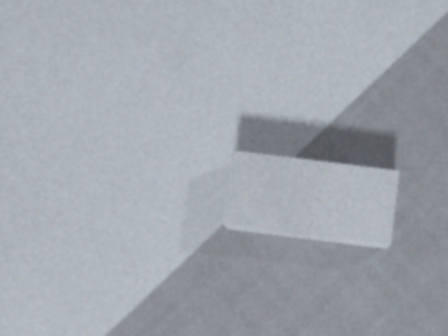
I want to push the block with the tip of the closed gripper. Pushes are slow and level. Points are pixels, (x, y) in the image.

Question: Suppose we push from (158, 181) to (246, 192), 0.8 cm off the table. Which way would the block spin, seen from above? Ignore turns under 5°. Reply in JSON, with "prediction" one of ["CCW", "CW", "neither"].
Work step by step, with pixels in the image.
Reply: In the image, it goes mostly right.
The center of mass is at (311, 200).
The push's line passes through the center of mass.
Pushing right, through the center of mass, slides it with almost no turn.
Answer: {"prediction": "neither"}
